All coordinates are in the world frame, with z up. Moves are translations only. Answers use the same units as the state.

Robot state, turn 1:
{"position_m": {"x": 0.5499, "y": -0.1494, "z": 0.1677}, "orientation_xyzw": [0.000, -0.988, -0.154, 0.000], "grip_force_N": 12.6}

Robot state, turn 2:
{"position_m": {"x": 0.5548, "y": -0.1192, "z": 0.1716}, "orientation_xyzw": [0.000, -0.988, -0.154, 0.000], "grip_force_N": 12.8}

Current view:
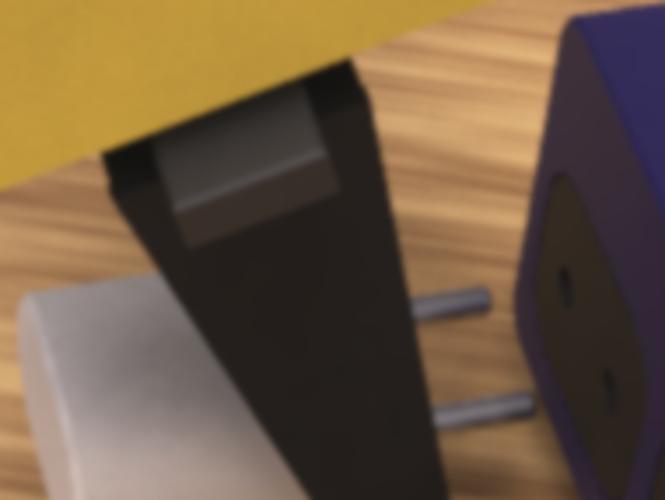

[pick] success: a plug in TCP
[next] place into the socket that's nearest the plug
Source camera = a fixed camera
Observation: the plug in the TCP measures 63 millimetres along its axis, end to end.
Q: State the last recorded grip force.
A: 12.8 N
